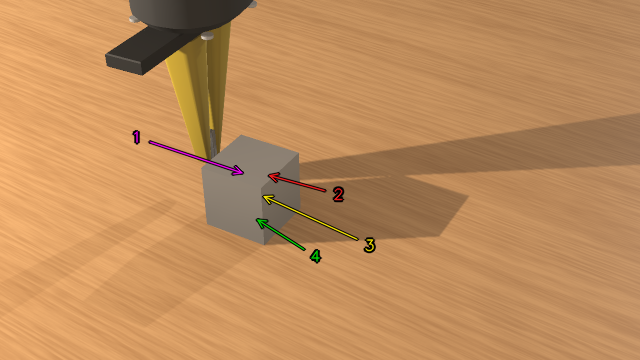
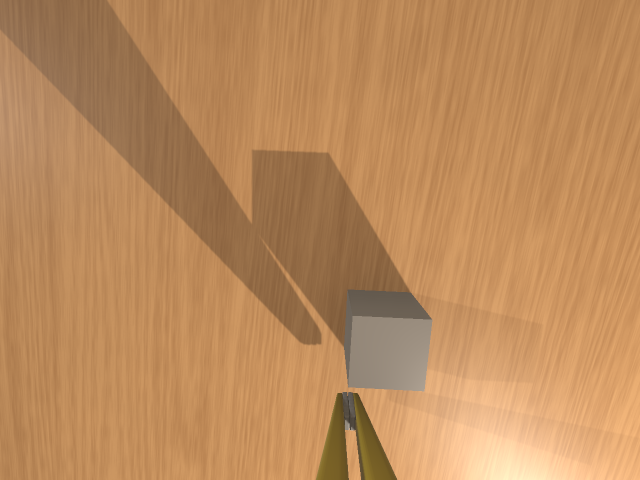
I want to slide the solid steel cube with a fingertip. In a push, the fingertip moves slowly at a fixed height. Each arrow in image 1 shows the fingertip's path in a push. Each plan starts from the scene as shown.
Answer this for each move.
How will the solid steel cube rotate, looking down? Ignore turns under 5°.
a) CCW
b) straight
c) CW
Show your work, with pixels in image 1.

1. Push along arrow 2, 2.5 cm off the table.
Center of mass: [252, 188]
Path: [324, 190] to [269, 175]
The line of the push goes through the center of mass.
That leaves almost no lever to turn it.
Answer: b

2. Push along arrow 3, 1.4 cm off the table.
Center of mass: [252, 188]
Path: [357, 239] to [264, 196]
The line of the push goes through the center of mass.
That leaves almost no lever to turn it.
Answer: b
